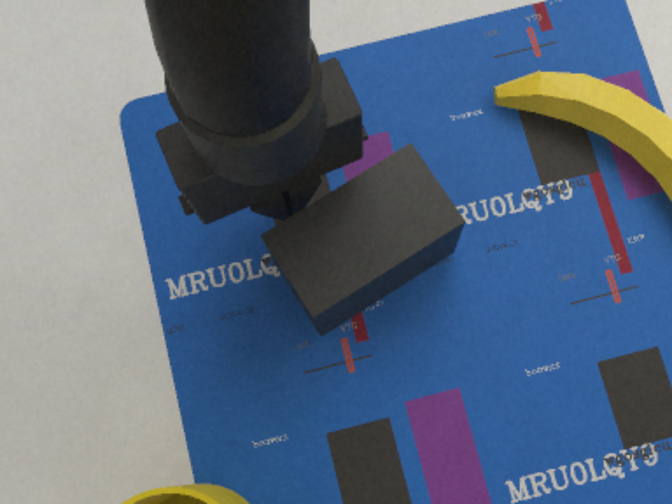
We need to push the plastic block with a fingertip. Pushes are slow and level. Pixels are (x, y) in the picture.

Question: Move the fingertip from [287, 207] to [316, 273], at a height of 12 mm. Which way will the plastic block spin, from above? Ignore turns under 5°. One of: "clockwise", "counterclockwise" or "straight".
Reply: counterclockwise

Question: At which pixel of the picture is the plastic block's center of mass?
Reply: [364, 244]
